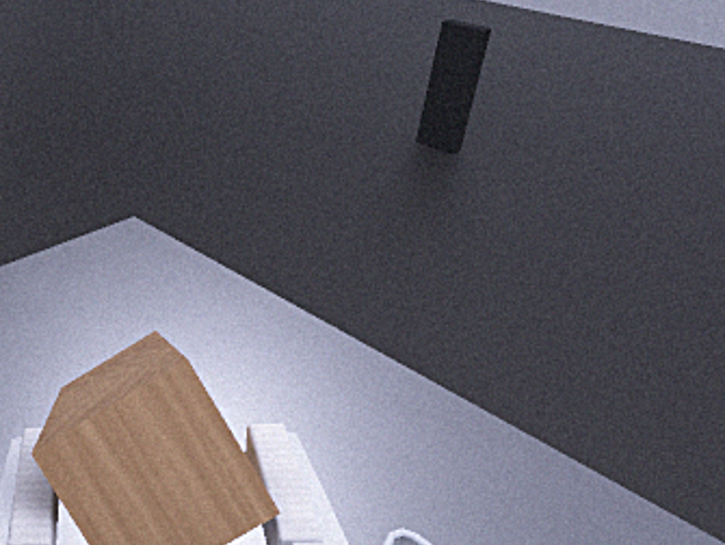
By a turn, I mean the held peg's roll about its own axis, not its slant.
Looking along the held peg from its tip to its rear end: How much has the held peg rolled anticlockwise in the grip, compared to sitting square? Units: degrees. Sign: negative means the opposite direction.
-30
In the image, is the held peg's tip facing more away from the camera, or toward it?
Away
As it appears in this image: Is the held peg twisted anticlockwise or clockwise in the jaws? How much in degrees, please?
Anticlockwise, 30°
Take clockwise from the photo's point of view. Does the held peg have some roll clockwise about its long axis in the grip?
No
